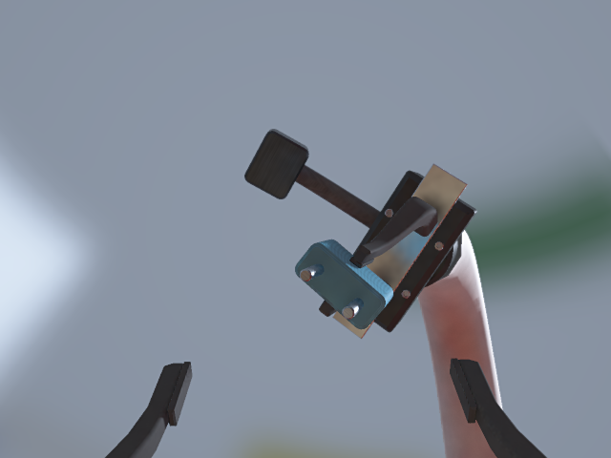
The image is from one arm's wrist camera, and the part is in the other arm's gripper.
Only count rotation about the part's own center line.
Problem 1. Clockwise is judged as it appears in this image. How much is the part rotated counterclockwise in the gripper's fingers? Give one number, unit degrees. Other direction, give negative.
-6

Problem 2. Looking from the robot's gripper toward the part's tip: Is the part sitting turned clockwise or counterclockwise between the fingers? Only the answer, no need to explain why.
counterclockwise

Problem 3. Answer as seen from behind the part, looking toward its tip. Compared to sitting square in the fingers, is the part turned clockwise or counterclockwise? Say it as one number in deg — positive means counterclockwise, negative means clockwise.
6
